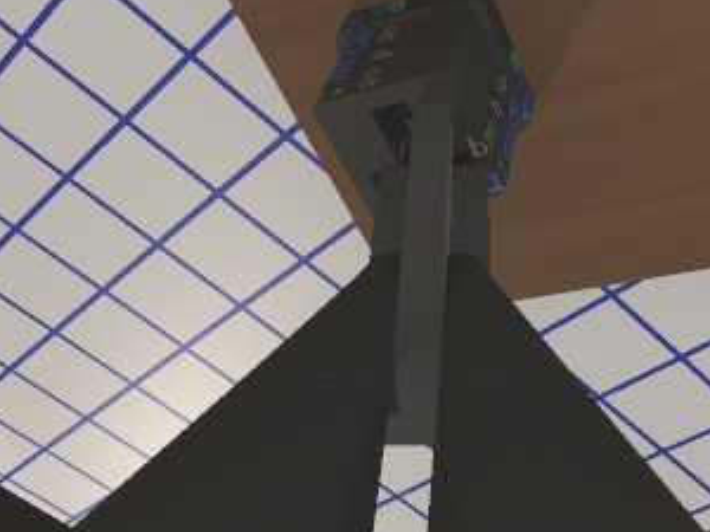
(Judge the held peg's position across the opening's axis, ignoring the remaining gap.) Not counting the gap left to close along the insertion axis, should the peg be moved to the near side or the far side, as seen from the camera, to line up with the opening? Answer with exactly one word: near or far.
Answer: far
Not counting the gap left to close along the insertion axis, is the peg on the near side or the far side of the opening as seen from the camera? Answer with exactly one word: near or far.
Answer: near
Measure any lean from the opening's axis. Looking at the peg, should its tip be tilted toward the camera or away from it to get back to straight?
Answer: toward
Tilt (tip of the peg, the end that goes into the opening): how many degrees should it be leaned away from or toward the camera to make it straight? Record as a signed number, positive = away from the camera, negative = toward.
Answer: -5°
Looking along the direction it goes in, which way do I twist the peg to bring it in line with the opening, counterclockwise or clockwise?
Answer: Twist it 21° counterclockwise.
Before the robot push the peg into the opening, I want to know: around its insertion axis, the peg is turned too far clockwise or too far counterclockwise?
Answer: Too far clockwise
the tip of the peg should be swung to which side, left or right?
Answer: right
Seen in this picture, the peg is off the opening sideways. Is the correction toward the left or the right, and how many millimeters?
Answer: Toward the left, 4 mm
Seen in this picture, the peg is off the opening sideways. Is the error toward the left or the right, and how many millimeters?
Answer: Toward the right, 4 mm
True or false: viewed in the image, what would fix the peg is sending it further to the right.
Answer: False
